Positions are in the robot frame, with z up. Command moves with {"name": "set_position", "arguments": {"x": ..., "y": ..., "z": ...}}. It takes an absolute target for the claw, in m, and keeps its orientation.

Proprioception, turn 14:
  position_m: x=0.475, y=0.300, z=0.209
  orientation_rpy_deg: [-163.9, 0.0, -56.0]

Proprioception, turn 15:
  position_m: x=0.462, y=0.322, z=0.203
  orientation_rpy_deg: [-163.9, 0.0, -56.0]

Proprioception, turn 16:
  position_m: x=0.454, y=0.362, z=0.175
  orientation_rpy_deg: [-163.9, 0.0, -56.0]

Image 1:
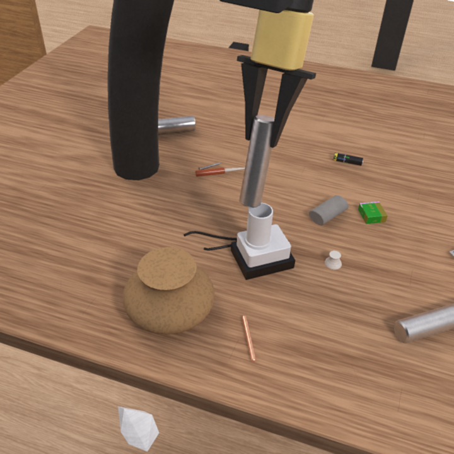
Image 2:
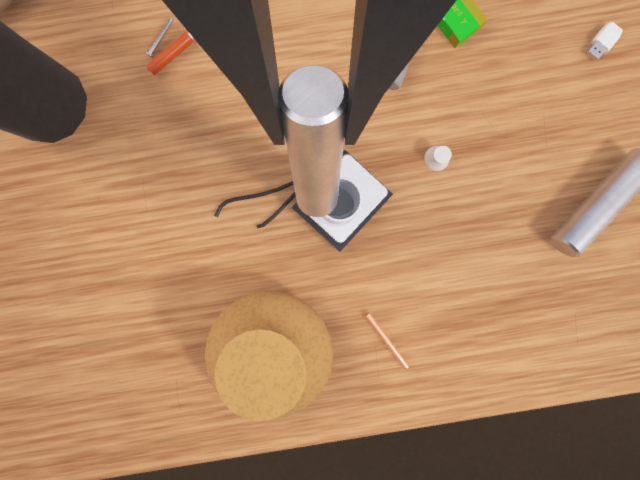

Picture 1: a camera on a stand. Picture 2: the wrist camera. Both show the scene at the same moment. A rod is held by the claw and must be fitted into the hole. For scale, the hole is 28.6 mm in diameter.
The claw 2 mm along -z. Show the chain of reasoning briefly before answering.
Now at x=0.454, y=0.362, z=0.175
Move by x=0.000, y=0.000, z=-0.002
x: 0.454 + 0.000 = 0.454
y: 0.362 + 0.000 = 0.362
z: 0.175 - 0.002 = 0.173
Answer: {"name": "set_position", "arguments": {"x": 0.454, "y": 0.362, "z": 0.173}}

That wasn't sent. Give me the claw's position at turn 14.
x=0.475, y=0.300, z=0.209
